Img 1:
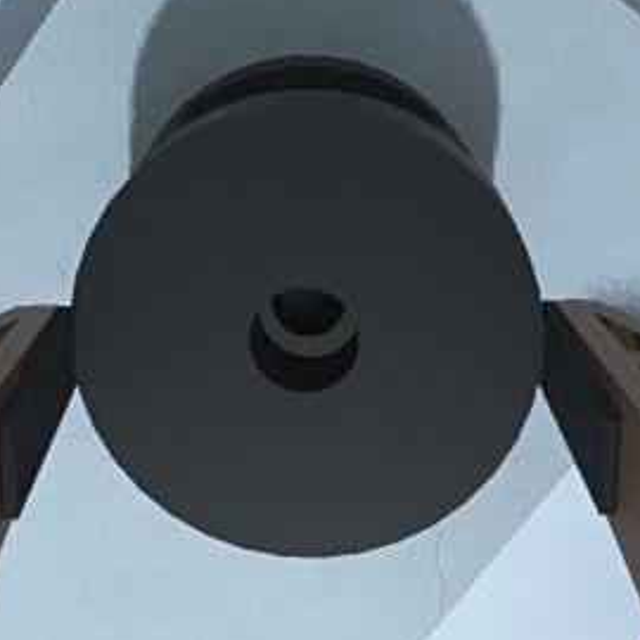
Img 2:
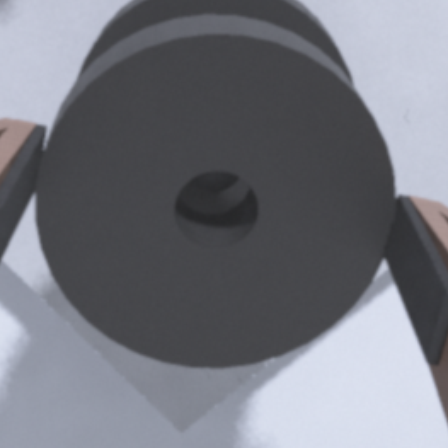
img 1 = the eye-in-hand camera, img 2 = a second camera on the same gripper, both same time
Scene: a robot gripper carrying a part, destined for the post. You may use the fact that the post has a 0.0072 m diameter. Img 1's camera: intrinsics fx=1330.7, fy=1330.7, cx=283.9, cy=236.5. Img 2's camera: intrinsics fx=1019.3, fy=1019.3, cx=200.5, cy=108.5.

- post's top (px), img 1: [308, 302]
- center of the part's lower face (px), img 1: [309, 307]
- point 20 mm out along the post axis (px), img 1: [309, 375]
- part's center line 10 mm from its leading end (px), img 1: [304, 340]
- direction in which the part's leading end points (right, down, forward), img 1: [0.07, -0.23, 0.97]
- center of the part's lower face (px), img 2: [212, 178]
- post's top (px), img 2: [214, 165]
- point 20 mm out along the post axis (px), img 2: [213, 225]
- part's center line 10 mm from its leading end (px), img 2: [216, 210]
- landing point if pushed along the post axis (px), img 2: [212, 169]
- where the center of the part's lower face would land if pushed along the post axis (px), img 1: [309, 297]
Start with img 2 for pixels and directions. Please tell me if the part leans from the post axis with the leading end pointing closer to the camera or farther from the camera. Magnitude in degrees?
closer, 2°
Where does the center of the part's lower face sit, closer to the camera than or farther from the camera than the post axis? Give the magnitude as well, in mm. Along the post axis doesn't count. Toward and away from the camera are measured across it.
farther, 0.5 mm
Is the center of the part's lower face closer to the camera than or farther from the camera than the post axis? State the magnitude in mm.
farther, 0.5 mm
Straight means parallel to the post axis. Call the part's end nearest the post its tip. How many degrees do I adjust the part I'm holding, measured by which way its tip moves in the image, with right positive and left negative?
3°
